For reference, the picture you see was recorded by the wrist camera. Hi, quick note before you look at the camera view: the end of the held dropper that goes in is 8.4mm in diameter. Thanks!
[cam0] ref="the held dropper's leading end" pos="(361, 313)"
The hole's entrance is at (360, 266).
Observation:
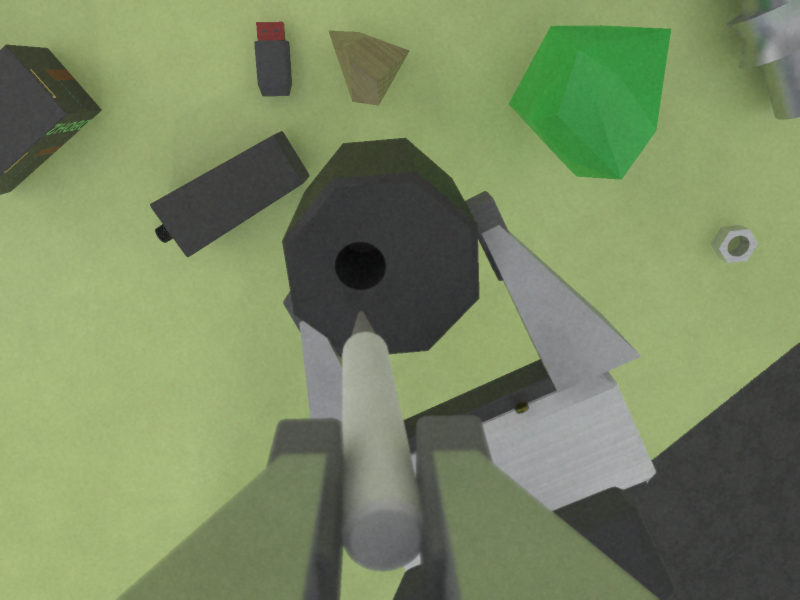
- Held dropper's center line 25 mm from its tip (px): (364, 341)
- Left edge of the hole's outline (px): (334, 264)
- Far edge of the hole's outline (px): (359, 290)
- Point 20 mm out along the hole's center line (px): (358, 293)
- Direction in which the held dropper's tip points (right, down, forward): [-0.09, -0.25, 0.97]
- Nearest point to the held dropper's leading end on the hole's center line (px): (360, 269)
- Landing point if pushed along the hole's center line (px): (361, 310)

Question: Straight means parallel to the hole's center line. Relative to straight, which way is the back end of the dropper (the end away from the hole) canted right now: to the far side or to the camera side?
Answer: Camera side

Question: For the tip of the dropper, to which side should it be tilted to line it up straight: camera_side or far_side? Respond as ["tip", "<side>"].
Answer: ["tip", "camera_side"]

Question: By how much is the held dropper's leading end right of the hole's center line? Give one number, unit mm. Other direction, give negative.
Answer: 0.9

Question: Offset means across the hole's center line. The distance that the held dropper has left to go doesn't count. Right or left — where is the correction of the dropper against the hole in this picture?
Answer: Left

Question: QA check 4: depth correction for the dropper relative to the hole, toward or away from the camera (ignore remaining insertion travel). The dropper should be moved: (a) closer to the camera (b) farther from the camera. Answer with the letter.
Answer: a

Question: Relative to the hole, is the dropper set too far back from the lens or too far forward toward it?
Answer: Too far back from the lens, 13.6 mm.
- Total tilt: 10°
